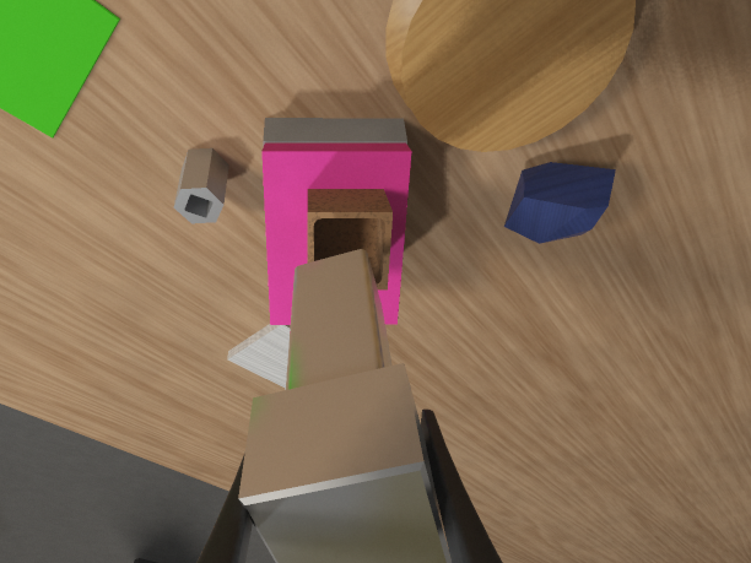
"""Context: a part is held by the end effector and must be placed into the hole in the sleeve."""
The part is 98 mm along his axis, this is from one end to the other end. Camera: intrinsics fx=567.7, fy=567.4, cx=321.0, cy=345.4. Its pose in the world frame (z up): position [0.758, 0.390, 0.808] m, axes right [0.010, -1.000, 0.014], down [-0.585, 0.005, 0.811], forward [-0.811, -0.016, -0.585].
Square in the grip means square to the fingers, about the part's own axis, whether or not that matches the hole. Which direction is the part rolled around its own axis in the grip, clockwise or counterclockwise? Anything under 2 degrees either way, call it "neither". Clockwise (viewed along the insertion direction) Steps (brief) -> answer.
Across its tip, its midline runs from (305, 297) to (373, 279)
Square in the fingers, that would run from (303, 288) to (374, 288)
So it's rolled about 17° counterclockwise
Answer: counterclockwise

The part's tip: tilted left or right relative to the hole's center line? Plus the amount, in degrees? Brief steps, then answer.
Tip at (339, 288)
50 mm back along its center line: (344, 384)
If it were straight, that would be at (347, 371)
The difference has a component of 4.8 px left
At about 3.85 px/mm, that's 4.8 / 3.85 = 1.2 mm
Its rear end leans asin(1.2 / 50) = 1° that way, so its tip points right
Answer: right, 1 degree

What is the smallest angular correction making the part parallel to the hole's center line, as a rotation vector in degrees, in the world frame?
[1, 5, 0]

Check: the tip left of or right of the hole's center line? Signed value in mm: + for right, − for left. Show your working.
Tip at (339, 288), hole at (348, 252)
Gap along the axis ≈ 21.3 mm
Pushed straight in, it lands at (336, 263)
Its miss has a component of 13.7 px left
Scale that way ≈ 2.75 px/mm
Offset = 13.7 / 2.75 = 5.0 mm
Answer: -5.0

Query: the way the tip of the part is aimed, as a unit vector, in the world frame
[-0.32, -0.01, -0.95]

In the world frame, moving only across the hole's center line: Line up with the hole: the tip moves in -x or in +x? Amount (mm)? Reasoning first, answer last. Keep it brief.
Move right ≈ 5.0 mm, along [0.13, -0.99, -0.06]
Move away from the camera ≈ -3.7 mm, along [-0.91, -0.14, 0.39]
x: 5.0 × 0.13 + -3.7 × -0.91 = 4.0 mm
Answer: +x, 4.0 mm

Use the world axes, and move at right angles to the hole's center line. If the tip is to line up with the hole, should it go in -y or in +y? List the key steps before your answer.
Move right ≈ 5.0 mm, along [0.13, -0.99, -0.06]
Move away from the camera ≈ -3.7 mm, along [-0.91, -0.14, 0.39]
y: 5.0 × -0.99 + -3.7 × -0.14 = -4.4 mm
Answer: -y

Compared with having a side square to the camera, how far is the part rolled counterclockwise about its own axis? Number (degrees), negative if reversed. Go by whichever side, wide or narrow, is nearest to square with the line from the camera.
13

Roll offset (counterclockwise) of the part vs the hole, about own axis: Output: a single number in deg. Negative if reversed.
17

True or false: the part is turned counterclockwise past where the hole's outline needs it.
True

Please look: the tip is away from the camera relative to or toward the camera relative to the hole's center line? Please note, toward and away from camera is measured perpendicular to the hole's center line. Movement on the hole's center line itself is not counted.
away

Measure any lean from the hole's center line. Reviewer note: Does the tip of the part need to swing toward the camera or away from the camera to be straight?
The tip needs to swing 5° away from the camera.

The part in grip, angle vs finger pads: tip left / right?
left

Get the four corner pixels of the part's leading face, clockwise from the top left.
(294, 267), (364, 248), (381, 308), (315, 325)

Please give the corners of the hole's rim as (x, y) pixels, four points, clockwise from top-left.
(313, 218), (386, 218), (381, 284), (313, 284)

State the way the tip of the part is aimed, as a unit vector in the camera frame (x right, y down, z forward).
[0.00, -0.58, 0.81]

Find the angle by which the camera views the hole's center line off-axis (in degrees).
22 degrees

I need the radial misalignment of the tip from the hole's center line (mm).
6.2 mm
